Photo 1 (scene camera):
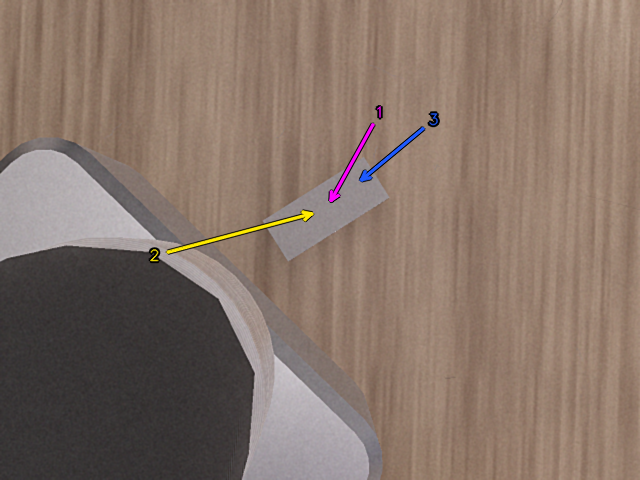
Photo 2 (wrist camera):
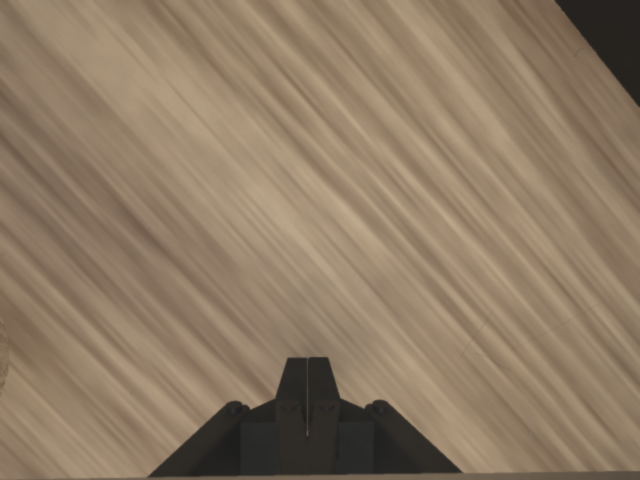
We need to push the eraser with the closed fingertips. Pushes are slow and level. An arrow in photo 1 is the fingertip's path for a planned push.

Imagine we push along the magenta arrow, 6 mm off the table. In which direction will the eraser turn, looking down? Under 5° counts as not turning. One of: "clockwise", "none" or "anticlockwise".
clockwise
